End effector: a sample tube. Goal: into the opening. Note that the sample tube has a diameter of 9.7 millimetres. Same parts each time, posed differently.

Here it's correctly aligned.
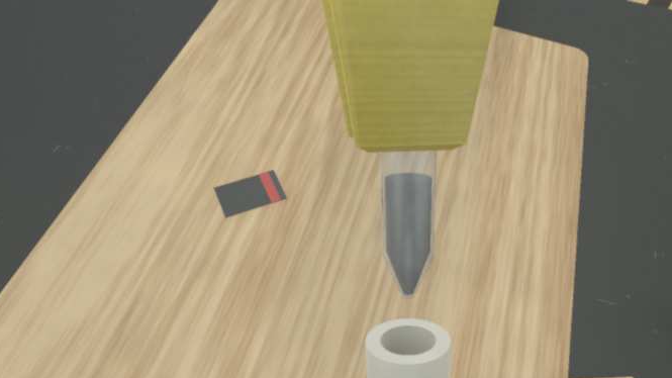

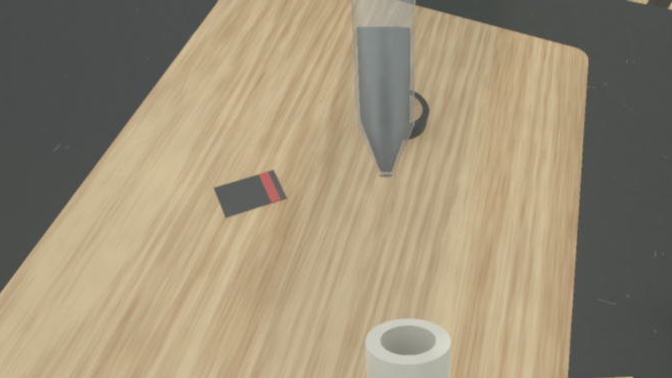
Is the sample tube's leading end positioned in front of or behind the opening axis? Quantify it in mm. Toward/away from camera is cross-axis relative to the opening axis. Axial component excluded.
0.6 mm in front

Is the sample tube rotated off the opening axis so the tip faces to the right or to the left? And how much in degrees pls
0.0°
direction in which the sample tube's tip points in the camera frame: [-0.01, 0.92, 0.39]

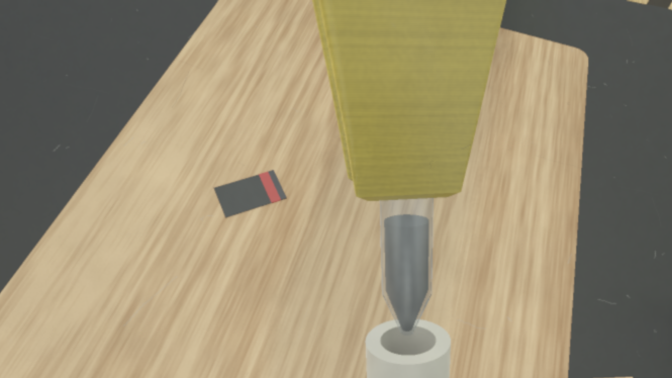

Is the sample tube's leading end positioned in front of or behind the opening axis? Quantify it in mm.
0.1 mm in front

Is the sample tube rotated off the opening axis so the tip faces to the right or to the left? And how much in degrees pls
0.2° right
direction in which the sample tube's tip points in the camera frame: [0.00, 0.94, 0.34]

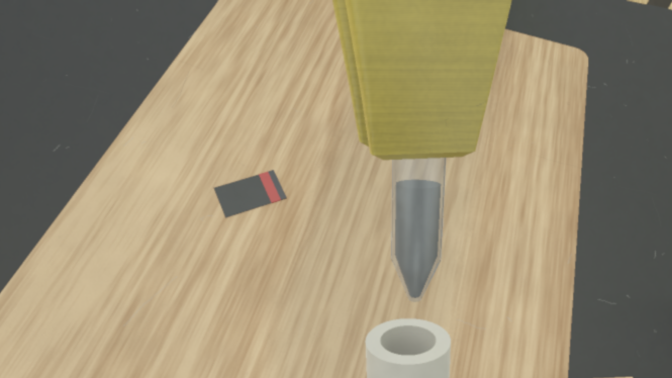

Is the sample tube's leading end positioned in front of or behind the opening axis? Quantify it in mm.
2.2 mm behind

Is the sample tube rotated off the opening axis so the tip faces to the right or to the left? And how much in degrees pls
1.2° left
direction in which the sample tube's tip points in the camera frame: [-0.03, 0.94, 0.33]

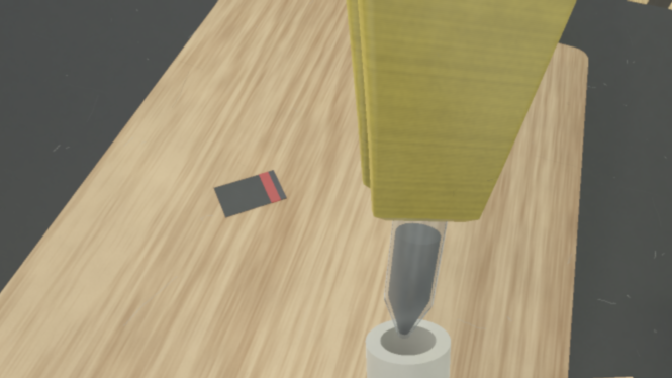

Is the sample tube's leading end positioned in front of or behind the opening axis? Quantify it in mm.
1.3 mm behind

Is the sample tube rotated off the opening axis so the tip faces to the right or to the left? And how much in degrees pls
6.7° left
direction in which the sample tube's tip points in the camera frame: [-0.13, 0.86, 0.49]

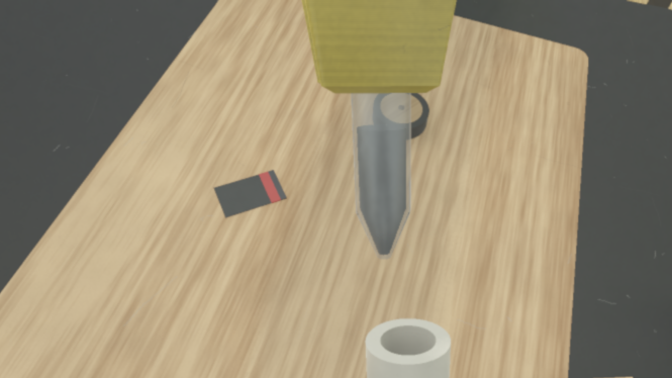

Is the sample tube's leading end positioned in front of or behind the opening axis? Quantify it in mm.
1.1 mm in front

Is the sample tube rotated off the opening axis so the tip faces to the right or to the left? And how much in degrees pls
0.0°
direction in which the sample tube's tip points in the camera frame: [-0.01, 0.93, 0.37]

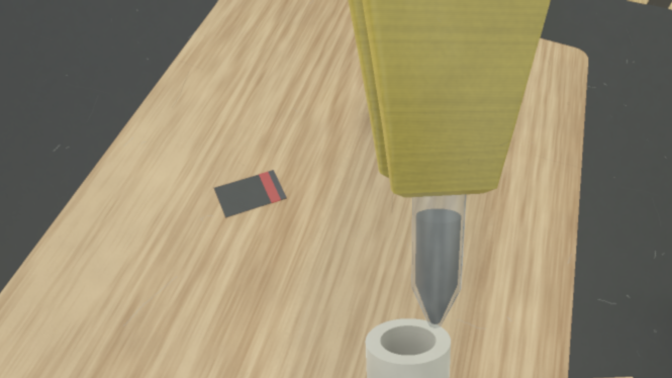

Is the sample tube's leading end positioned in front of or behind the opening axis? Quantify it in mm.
1.5 mm behind

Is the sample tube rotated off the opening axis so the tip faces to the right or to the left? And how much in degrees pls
0.3° left
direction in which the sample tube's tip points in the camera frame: [-0.01, 0.92, 0.39]

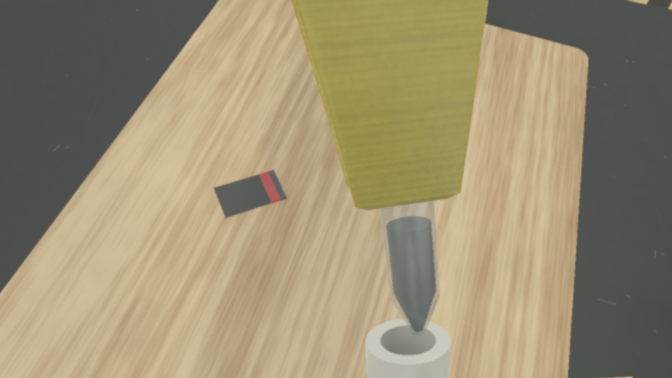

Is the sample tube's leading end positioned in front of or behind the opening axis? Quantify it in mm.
0.5 mm behind

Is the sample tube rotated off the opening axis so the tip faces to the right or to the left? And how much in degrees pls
5.1° right
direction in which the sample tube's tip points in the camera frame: [0.08, 0.92, 0.39]
